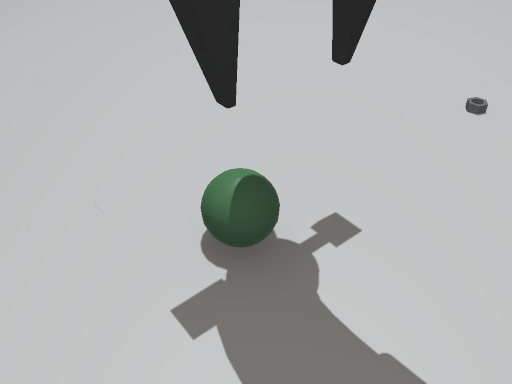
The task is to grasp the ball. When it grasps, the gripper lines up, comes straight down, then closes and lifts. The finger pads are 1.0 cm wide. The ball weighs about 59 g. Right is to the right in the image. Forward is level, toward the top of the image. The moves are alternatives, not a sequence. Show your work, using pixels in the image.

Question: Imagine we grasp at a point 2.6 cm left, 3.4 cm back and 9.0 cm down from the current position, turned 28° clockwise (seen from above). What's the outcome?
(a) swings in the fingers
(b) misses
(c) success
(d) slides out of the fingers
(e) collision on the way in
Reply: Open fingertips: (183, 236) and (311, 219)
Their height above the table: 3.3 cm
Way in: clear.
The fingers overlap it by 1.5 cm from their tips.
They meet a corner or a slope.
That's too steep for friction to hold.
Answer: d

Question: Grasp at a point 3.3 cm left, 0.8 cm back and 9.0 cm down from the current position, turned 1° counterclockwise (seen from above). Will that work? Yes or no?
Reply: Open fingertips: (187, 229) and (284, 179)
Their height above the table: 3.3 cm
Way in: clear.
The fingers overlap it by 2.4 cm from their tips.
Width at the pads: 5.6 cm
Once gripped, the pads press on it about 10° from head-on.
Weight: about 59 g
Center of mass: (240, 207), 0.0 cm horizontally from the middle of where it's gripped
The pads can hold that.
Answer: Yes
